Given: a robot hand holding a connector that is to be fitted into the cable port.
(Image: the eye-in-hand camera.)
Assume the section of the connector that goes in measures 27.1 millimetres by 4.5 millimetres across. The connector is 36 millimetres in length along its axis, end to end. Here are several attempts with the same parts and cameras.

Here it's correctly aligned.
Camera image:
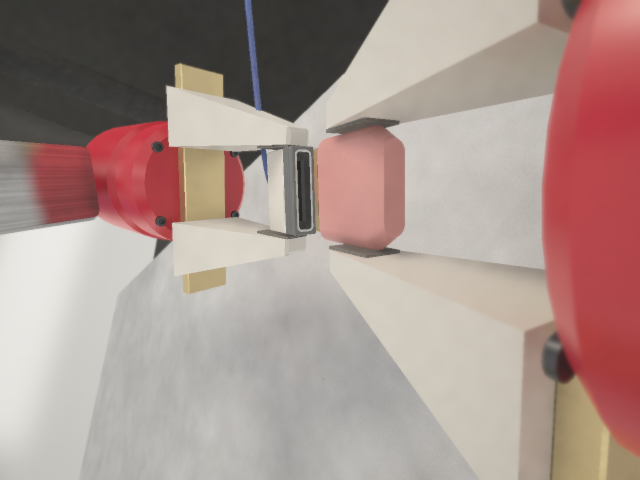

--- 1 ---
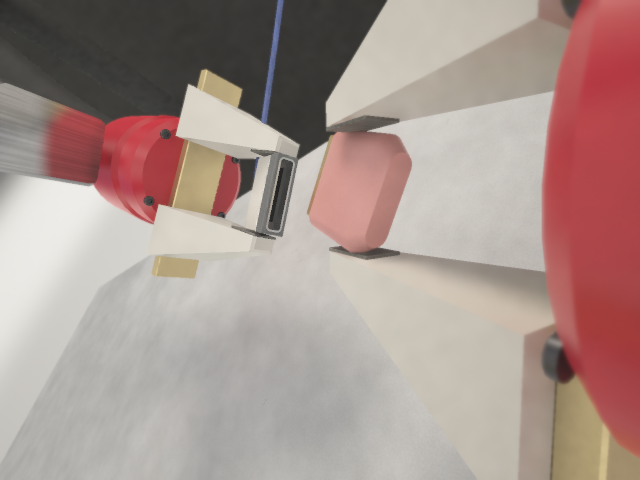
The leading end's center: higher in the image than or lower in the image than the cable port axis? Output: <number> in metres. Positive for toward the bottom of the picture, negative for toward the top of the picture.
-0.0053
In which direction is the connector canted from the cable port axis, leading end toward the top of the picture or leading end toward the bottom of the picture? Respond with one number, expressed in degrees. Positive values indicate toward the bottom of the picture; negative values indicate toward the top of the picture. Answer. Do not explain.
-12.5
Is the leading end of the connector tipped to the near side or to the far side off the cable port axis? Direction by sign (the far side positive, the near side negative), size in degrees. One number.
3.4
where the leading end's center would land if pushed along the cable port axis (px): x=292, y=180

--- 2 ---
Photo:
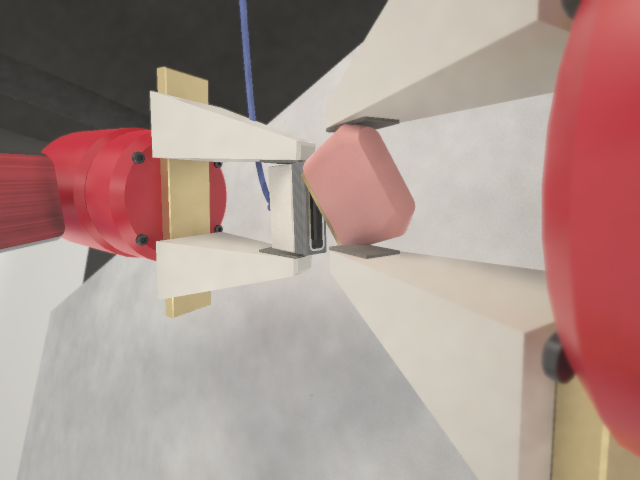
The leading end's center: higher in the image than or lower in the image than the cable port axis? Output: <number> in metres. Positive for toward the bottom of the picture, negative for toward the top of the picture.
-0.0002
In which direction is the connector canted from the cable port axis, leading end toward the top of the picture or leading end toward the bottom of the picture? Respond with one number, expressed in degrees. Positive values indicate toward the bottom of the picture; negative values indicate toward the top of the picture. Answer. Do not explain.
14.7
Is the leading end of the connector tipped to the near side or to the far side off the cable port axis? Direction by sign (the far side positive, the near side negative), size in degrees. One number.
14.4
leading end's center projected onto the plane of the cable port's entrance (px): x=316, y=208

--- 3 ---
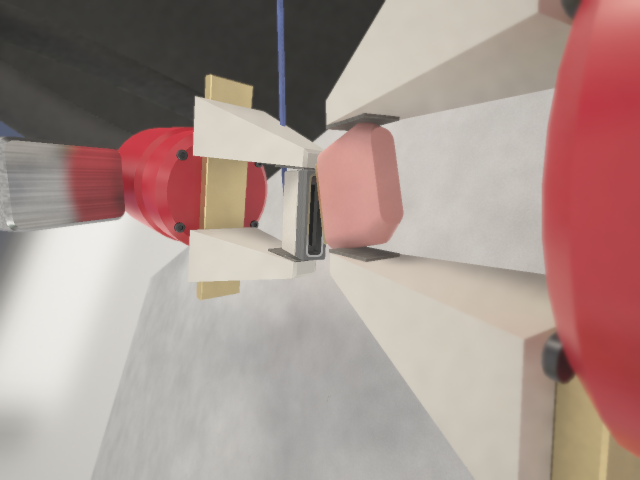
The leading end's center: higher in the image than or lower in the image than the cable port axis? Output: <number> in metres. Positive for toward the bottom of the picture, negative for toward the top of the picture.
-0.0046
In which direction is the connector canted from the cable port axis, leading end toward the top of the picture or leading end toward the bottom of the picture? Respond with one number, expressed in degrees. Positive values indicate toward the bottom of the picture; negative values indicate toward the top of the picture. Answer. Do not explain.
13.9
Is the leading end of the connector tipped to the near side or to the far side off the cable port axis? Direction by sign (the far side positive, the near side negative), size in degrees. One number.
2.6
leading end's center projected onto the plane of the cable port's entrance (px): x=317, y=202
